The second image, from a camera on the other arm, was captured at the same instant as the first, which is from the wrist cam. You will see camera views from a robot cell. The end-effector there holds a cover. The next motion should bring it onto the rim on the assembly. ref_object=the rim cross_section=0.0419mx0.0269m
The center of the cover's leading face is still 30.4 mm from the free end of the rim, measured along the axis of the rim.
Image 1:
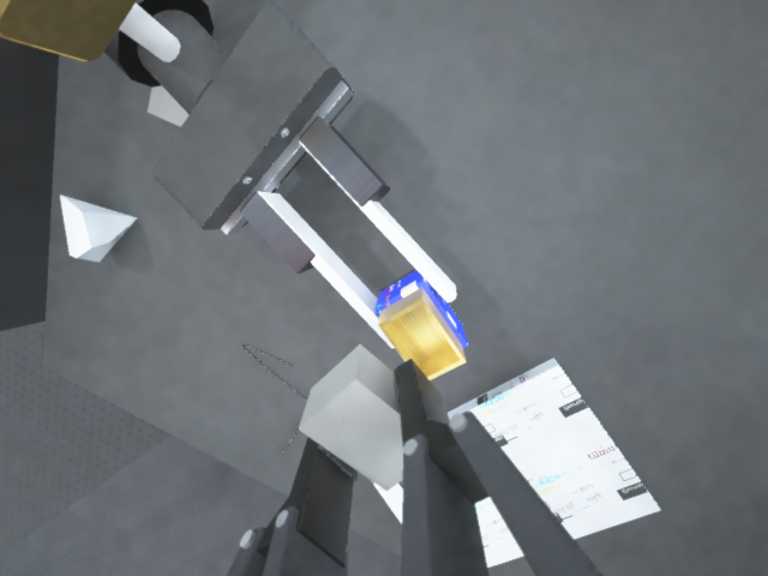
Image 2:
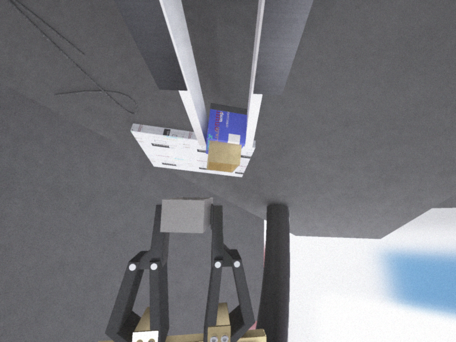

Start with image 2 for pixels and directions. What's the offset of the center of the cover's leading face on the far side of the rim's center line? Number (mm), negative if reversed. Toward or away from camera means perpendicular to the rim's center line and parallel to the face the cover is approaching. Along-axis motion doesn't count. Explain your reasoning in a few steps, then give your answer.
Image 2: leading end at [191, 198], rim at [221, 167]
Image 1: leading end at [374, 397], rim at [422, 343]
Let g be the gap along the axis, d the offset away from image 2's camera, and s the offset to the right in image 2
s ≈ -23.3 mm
In image 2 it looks 28.8 mm out along the axis: 0.98 g + 0.2 d + 0.01 s = 28.8
In image 1 it looks 23.3 mm out along the axis: 0.5 g + 0.74 d - 0.46 s = 23.3
Solving: g = 30.3 mm, d = -3.5 mm
Final answer: -3.5

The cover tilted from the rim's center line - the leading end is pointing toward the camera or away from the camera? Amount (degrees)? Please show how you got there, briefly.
If it were straight, the cover would be seen about 89° from end-on
It's seen about 92° from end-on
Its tail end leans 92 - 89 = 3° away from the camera, so its leading end points toward the camera
Final answer: toward, 3°

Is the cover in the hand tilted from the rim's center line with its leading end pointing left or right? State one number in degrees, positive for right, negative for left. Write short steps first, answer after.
Leading end at [191, 198]
20 mm back along its center line: [190, 222]
If it were straight, that would be at [188, 222]
The difference has a component of 1.8 px right
At about 1.21 px/mm, that's 1.8 / 1.21 = 1.5 mm
Its tail end leans asin(1.5 / 20) = 4° that way, so its leading end points left
Final answer: -4

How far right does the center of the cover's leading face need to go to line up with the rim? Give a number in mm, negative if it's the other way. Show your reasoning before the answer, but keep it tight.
Leading end at [191, 198], rim at [221, 167]
Gap along the axis ≈ 30.4 mm
Pushed straight on, it lands at [195, 163]
Its miss has a component of 26.0 px left
Scale that way ≈ 1.11 px/mm
Offset = 26.0 / 1.11 = 23.4 mm
Final answer: +23.4

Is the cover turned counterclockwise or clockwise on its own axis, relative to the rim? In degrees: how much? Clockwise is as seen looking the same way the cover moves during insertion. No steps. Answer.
counterclockwise, 11°

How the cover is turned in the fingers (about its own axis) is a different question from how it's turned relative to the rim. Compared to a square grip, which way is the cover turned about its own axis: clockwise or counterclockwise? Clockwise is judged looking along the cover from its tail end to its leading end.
counterclockwise
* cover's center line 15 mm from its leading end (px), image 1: [373, 422]
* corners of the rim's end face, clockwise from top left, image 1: [377, 324], [422, 298], [466, 362], [421, 384]
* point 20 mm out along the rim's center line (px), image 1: [422, 365]
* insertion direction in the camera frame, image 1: [0.10, -0.34, 0.94]
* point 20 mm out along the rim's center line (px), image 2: [219, 189]
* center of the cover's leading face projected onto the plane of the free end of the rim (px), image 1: [381, 359]
